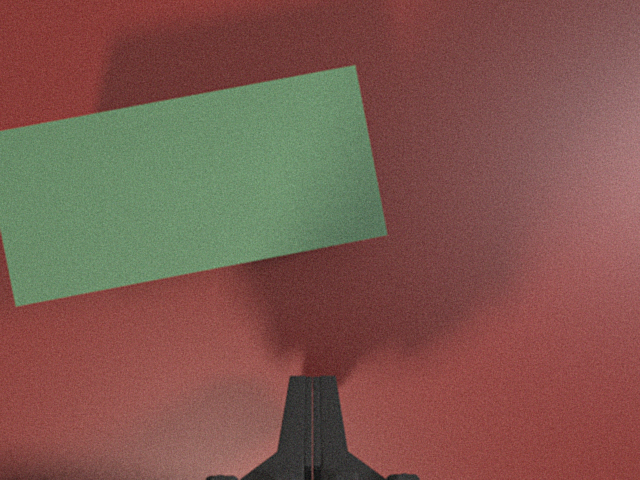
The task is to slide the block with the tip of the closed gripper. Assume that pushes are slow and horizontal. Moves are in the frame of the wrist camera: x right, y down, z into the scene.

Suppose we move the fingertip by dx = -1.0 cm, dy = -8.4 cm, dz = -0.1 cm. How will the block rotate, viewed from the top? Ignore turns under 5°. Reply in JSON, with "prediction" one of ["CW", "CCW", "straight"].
{"prediction": "CCW"}

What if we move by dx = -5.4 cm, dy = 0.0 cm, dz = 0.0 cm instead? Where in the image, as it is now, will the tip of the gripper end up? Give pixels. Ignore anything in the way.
[151, 400]

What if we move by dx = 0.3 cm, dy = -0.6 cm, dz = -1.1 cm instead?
[320, 395]

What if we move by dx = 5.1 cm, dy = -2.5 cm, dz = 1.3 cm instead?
[454, 319]

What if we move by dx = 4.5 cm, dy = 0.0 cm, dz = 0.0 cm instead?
[446, 400]

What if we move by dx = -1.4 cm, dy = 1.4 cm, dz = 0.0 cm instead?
[270, 443]

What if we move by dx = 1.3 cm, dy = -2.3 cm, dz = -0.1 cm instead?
[352, 331]
